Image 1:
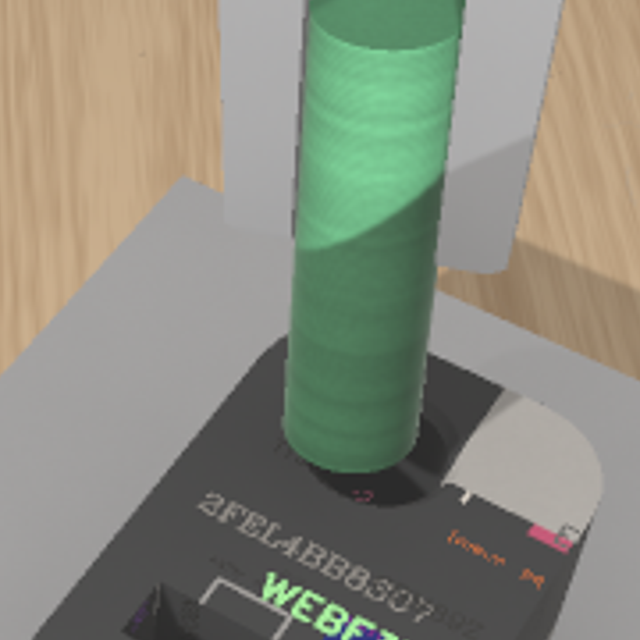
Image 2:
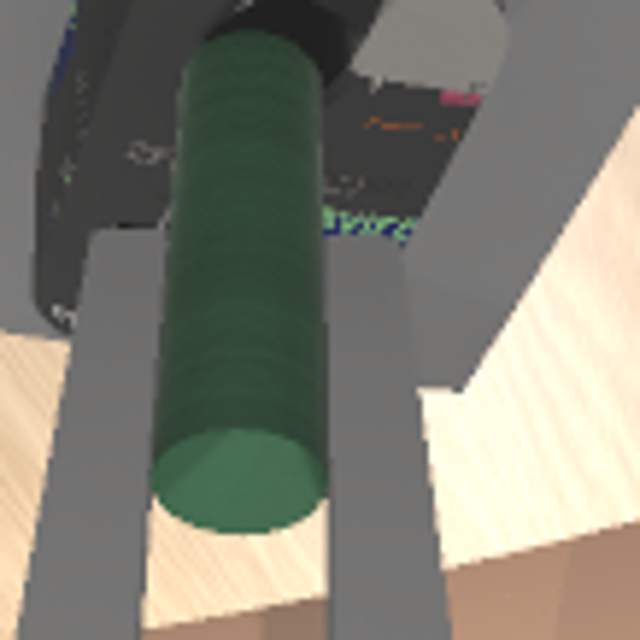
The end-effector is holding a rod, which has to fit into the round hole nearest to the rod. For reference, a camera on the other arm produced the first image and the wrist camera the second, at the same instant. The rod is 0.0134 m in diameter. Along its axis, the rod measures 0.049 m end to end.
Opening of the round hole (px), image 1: (380,444)

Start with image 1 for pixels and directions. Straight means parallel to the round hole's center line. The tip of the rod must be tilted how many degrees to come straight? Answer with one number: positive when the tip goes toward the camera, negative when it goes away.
-5.6°

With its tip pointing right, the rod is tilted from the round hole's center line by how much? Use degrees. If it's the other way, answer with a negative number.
4.3

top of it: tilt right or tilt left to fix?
right
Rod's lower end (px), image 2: (250,86)
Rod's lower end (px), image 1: (350,426)
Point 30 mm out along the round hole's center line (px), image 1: (426,234)
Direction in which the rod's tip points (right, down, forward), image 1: [0.05, 0.73, 0.68]
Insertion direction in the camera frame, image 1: [0.00, 0.64, 0.76]

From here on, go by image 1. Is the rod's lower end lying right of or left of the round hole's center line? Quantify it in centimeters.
Left, 0.34 cm

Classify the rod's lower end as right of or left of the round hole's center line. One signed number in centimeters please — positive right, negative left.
-0.34
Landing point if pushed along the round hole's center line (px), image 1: (346,443)
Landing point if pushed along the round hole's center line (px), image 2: (249,67)
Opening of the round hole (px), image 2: (283,59)
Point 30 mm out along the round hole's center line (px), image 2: (309,297)
